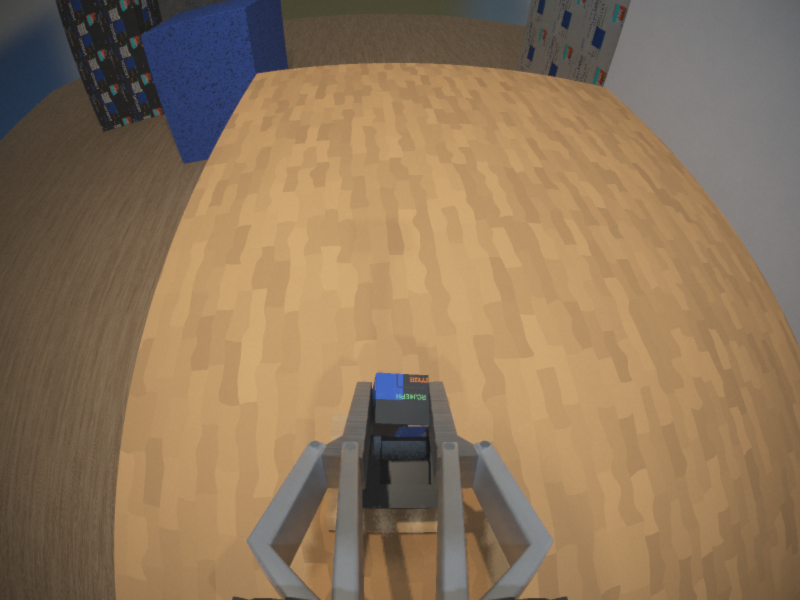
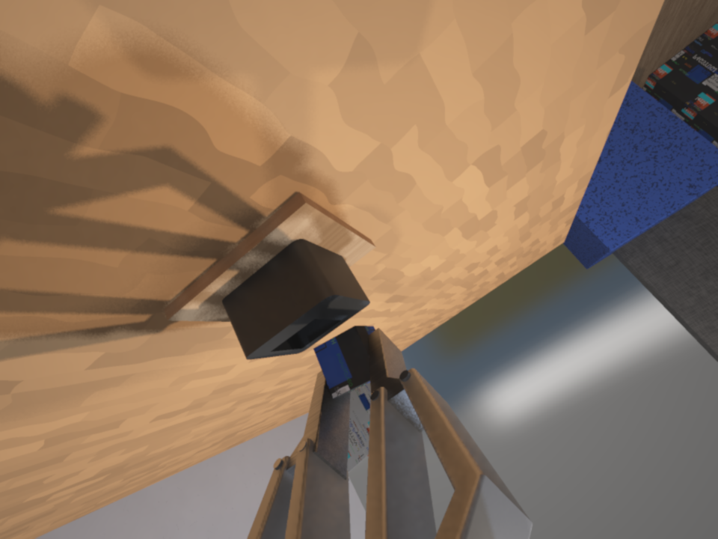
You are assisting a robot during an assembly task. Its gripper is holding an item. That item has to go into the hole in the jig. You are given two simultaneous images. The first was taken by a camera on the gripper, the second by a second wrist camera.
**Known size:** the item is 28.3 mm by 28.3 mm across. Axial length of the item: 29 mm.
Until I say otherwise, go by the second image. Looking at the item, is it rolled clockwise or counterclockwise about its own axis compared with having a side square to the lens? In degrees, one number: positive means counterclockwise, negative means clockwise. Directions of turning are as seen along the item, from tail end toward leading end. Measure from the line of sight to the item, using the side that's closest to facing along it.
23

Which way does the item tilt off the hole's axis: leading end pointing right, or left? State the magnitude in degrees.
6 degrees right
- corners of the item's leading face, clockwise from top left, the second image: (313, 348), (355, 325), (373, 325), (335, 346)
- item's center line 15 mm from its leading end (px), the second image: (355, 360)
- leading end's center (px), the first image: (395, 413)
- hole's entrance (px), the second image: (307, 335)
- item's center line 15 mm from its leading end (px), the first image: (398, 406)
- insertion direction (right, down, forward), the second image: [-0.50, -0.80, 0.35]
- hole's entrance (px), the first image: (405, 460)
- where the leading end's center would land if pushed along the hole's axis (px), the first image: (395, 416)
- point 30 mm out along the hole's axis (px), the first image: (408, 451)
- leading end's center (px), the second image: (344, 336)

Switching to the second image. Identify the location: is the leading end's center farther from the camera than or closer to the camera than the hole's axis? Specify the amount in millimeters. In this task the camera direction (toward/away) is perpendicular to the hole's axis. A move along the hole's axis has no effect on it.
22 mm farther
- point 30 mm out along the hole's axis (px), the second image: (335, 388)
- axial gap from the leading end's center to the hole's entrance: 5 mm
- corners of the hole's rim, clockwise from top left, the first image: (380, 436), (430, 436), (431, 484), (380, 484)

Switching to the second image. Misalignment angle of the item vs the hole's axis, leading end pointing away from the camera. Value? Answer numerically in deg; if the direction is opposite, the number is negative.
-2
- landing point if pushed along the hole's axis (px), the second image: (340, 328)
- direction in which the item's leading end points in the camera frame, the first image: [-0.14, 0.56, 0.82]
